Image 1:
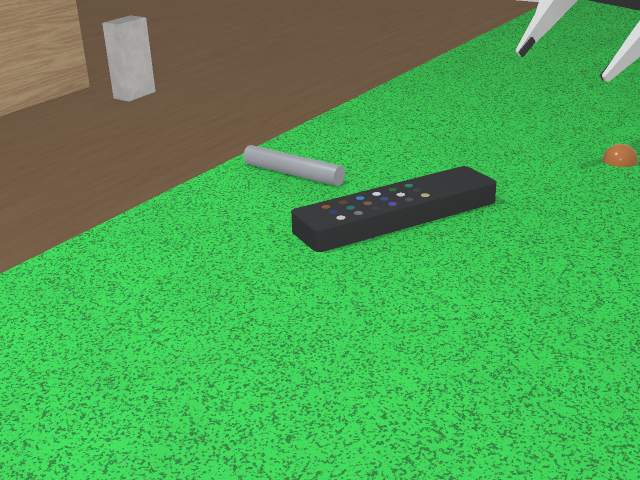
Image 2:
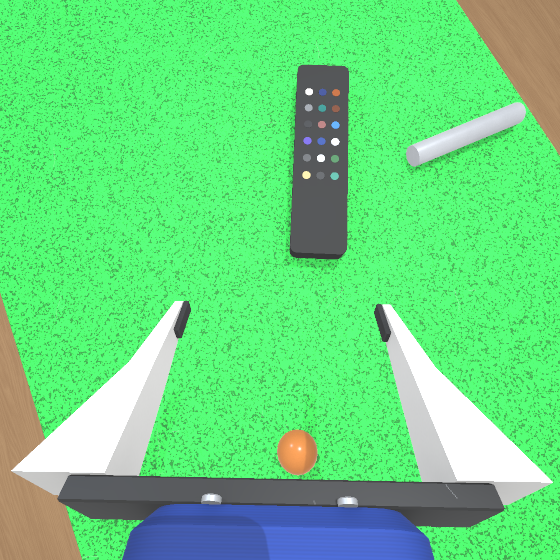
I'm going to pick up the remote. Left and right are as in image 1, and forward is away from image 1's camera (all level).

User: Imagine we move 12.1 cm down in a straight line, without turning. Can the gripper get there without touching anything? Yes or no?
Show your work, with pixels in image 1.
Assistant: Path of the gripper's tip: (559, 65) to (545, 200)
Height above the table: 11.1 cm to -0.9 cm
After 11.0 cm, a finger hits the table at (512, 174).
Answer: No
